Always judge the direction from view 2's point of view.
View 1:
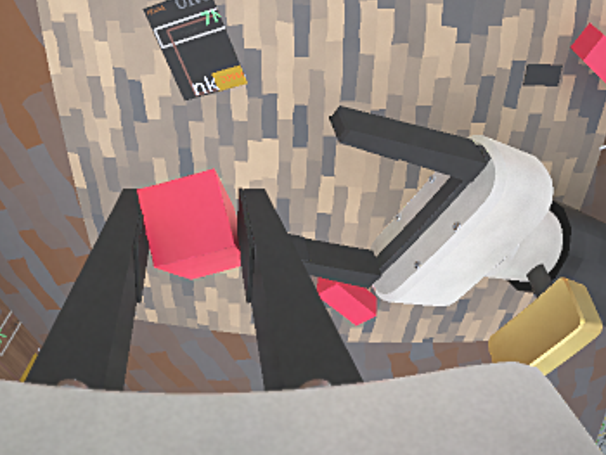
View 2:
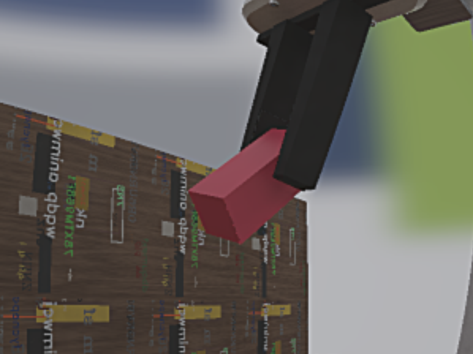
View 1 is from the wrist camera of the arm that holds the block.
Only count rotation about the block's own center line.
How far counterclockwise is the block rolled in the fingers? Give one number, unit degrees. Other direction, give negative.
-14
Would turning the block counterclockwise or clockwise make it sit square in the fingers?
counterclockwise
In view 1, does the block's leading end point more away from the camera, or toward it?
away
